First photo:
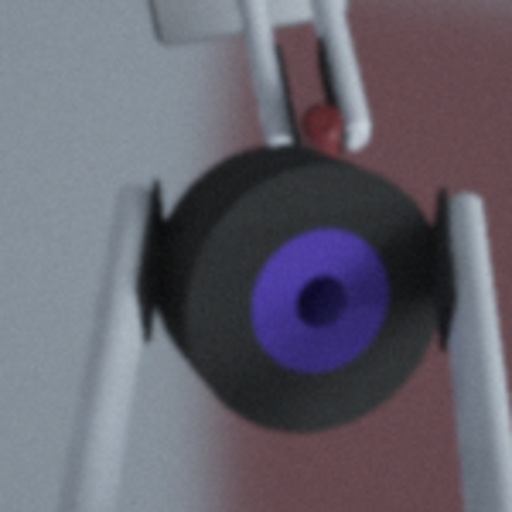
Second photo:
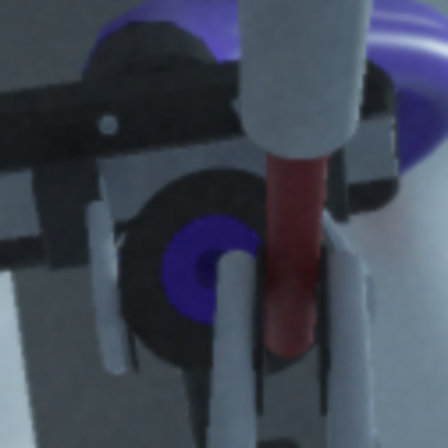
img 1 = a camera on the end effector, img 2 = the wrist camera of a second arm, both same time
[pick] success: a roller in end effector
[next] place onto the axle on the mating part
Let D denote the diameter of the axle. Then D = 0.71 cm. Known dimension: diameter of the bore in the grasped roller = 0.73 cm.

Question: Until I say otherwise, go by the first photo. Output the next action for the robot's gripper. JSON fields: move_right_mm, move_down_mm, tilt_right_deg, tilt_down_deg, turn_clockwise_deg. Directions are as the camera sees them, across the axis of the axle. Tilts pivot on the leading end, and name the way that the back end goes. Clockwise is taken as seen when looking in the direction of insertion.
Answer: {"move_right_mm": 7.7, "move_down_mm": -26.8, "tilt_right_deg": -22, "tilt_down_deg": -21, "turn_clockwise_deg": 0}
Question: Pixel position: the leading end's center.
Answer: x=273, y=266
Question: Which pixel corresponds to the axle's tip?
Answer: x=321, y=121
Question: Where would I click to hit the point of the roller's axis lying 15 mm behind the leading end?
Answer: x=312, y=295
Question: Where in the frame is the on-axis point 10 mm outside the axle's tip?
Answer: x=323, y=105
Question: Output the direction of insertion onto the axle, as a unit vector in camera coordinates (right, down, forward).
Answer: [-0.01, 0.17, 0.98]
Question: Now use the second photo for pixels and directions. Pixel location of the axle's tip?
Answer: x=288, y=340
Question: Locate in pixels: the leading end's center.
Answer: x=213, y=269
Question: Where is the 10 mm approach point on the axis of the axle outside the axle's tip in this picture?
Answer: x=286, y=373
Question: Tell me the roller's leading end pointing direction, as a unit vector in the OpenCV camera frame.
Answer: [-0.27, -0.15, -0.95]
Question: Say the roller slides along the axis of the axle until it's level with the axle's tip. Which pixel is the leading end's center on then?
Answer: x=209, y=207
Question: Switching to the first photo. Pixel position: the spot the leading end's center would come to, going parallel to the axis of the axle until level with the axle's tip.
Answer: x=275, y=279
